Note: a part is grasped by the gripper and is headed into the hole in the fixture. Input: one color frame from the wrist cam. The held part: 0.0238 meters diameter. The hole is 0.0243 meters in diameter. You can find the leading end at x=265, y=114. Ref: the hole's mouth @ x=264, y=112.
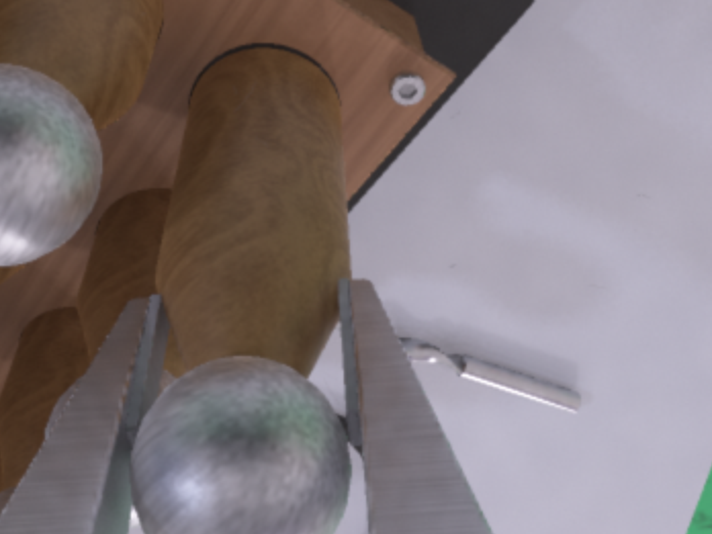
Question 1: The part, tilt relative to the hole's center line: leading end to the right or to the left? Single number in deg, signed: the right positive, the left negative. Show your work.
Leading end at x=265, y=114
50 mm back along its center line: x=249, y=352
If it were straight, that would be at x=253, y=340
The difference has a component of 3.7 px to the left
At about 9.05 px/mm, that's 3.7 / 9.05 = 0.4 mm
Its tail end leans asin(0.4 / 50) = 0° that way
Final answer: 0
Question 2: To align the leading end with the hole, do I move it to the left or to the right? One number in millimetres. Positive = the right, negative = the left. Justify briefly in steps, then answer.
Leading end at x=265, y=114, hole at x=264, y=112
Gap along the axis ≈ 0.6 mm
Pushed straight in, it lands at x=265, y=112
Its miss has a component of 0.9 px to the right
Scale that way ≈ 6.31 px/mm
Offset = 0.9 / 6.31 = 0.1 mm
Final answer: -0.1
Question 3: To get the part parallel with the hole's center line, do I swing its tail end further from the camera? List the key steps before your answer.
Leading end at x=265, y=114
50 mm back along its center line: x=249, y=352
If it were straight, that would be at x=253, y=340
The difference has a component of 12.3 px further from the camera
At about 6.52 px/mm, that's 12.3 / 6.52 = 1.9 mm
Its tail end leans asin(1.9 / 50) = 2° that way, so its leading end points nearer to the camera
Final answer: No
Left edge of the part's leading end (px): x=193, y=109
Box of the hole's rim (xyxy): [188, 42, 341, 175]
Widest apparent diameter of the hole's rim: 153 px
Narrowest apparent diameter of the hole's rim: 132 px
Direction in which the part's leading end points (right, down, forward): [0.01, -0.58, 0.81]
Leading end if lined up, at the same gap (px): x=264, y=114
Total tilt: 2°
